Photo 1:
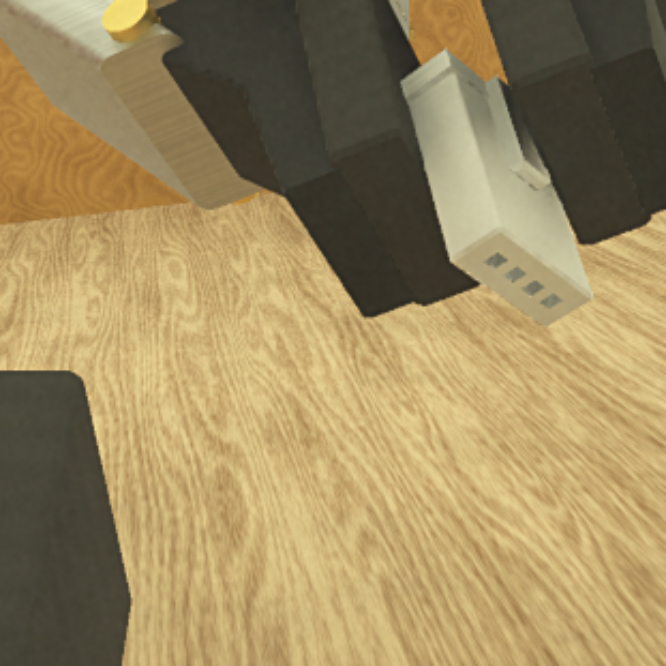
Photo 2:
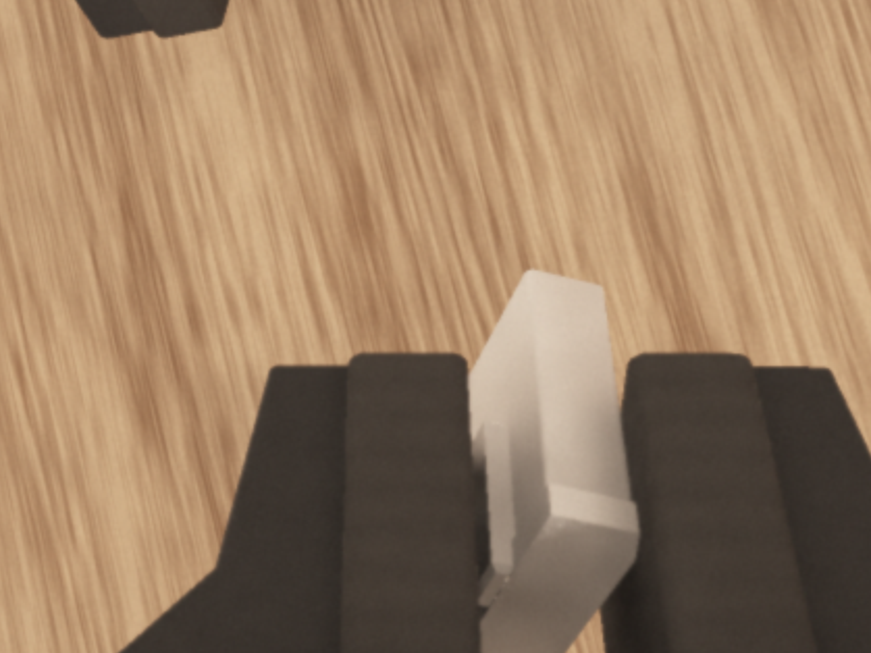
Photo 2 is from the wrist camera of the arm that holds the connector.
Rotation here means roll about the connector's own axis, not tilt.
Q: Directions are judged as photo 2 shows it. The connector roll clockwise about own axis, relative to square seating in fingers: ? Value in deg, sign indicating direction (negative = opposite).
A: 19
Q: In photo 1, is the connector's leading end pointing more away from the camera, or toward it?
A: Toward
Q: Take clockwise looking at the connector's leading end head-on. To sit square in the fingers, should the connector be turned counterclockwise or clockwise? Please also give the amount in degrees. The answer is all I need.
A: Clockwise, 19°
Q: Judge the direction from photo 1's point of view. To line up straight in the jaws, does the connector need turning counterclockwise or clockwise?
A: Clockwise
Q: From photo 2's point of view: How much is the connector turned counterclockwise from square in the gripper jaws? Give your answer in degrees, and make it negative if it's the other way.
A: -19
